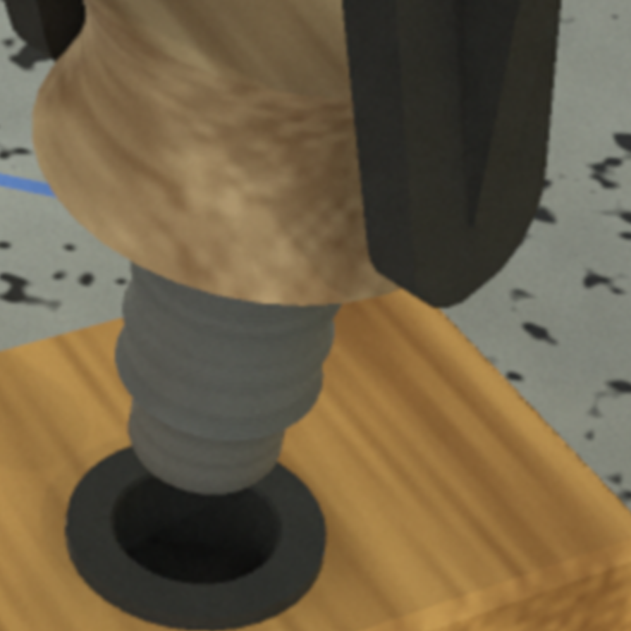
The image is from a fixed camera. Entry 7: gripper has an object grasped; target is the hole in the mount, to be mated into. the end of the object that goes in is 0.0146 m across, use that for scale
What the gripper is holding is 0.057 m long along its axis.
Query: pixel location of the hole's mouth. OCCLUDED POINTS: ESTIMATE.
(196,523)
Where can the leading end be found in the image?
(203,438)
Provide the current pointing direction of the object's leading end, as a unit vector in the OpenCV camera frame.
[-0.10, 0.71, 0.70]
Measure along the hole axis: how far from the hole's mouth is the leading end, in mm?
11.5 mm
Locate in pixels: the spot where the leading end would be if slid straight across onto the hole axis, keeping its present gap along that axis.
(205,435)
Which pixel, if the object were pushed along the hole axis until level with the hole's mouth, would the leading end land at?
(194,527)
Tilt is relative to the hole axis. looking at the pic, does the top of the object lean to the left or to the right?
right
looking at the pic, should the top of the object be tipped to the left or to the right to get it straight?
left
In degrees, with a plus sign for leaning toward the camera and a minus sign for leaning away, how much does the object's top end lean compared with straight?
+5°
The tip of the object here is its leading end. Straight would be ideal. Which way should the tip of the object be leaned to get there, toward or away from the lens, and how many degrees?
Toward the lens, 5°
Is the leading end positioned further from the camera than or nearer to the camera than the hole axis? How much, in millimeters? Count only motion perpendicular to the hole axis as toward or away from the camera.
Nearer, 0.6 mm
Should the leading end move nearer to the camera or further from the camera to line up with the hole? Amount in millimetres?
Further, 0.6 mm
